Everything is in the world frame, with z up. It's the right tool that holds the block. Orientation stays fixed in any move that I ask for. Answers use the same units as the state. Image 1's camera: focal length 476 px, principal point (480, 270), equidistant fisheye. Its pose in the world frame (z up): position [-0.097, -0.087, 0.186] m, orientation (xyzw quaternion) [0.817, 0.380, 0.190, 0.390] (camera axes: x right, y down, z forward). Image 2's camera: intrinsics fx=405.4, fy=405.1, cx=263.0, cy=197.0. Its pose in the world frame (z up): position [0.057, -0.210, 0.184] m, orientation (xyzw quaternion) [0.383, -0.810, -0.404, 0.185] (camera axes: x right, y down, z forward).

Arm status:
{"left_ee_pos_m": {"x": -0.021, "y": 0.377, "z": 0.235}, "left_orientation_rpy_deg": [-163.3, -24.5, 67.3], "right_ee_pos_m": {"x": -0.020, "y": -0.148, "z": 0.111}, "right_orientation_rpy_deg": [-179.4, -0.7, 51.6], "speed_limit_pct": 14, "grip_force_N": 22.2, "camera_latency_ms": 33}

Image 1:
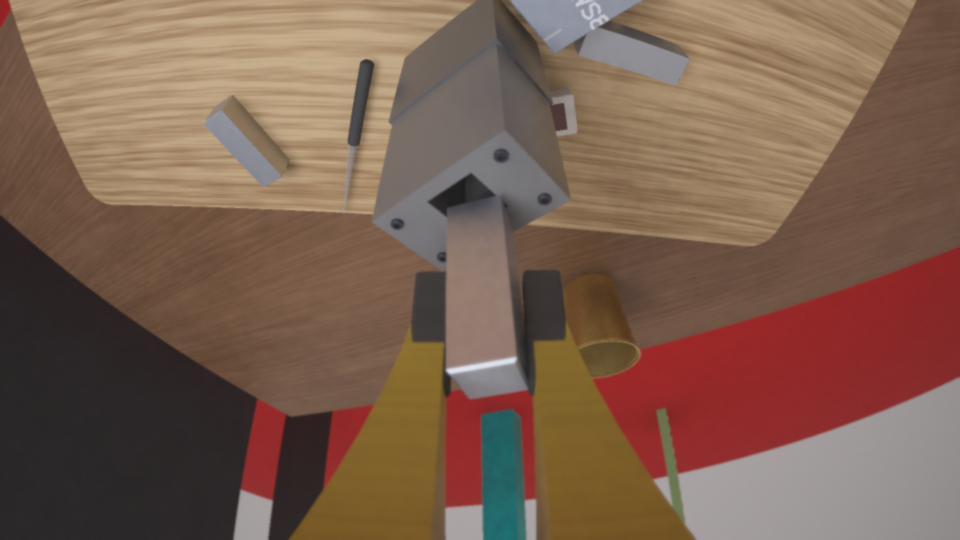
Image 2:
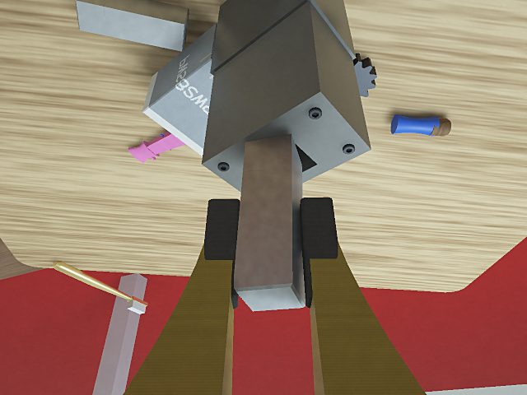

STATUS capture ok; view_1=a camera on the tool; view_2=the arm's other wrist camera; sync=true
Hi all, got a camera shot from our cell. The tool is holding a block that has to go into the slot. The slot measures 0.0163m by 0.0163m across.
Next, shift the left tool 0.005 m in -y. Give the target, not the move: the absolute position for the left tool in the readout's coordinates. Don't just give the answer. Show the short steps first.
Now at {"x": -0.021, "y": 0.377, "z": 0.235}
Move by {"x": 0.000, "y": -0.005, "z": 0.000}
x: -0.021 + 0.000 = -0.021
y: 0.377 - 0.005 = 0.372
z: 0.235 + 0.000 = 0.235
=> {"x": -0.021, "y": 0.372, "z": 0.235}
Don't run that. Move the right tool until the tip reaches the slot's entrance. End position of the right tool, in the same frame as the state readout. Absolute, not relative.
{"x": -0.027, "y": -0.147, "z": 0.110}
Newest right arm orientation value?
[-179.4, -0.7, 51.6]
